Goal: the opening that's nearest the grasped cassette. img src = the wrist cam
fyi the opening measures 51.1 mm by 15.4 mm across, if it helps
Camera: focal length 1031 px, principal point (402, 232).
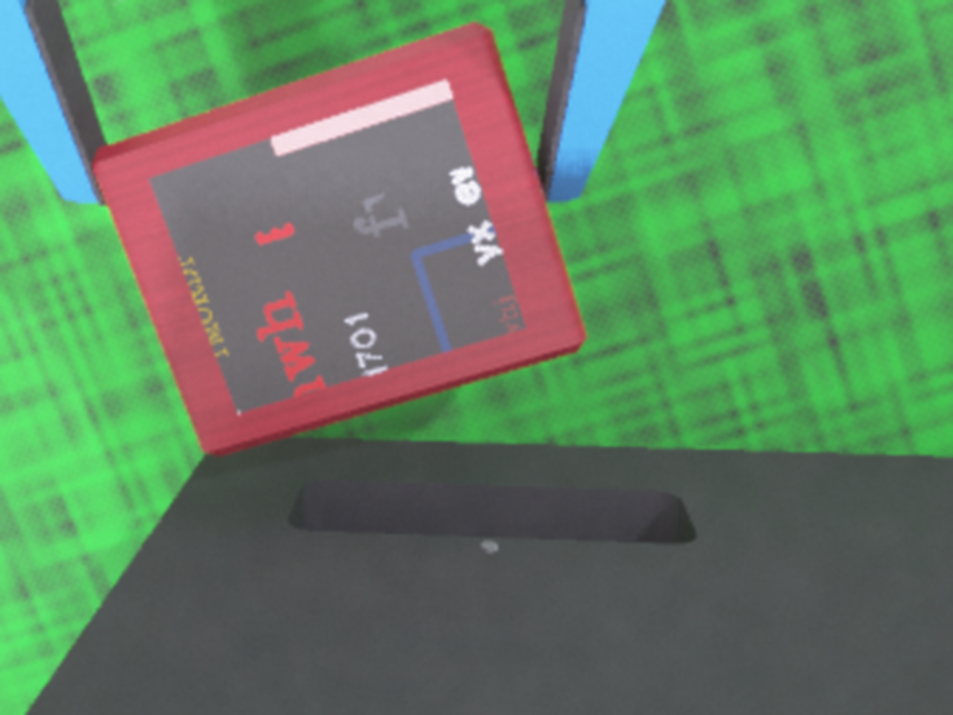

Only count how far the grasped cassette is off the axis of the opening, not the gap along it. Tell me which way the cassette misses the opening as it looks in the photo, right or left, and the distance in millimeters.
Left, 11.8 millimeters
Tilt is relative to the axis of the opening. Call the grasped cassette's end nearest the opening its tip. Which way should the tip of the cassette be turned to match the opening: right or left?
Left
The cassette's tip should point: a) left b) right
a
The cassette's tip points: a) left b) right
b
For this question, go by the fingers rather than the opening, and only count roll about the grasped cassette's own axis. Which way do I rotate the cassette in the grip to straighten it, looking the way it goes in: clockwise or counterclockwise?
counterclockwise
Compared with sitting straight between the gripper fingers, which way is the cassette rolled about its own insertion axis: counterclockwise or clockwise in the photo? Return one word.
clockwise
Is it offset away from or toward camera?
Toward
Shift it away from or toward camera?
Away
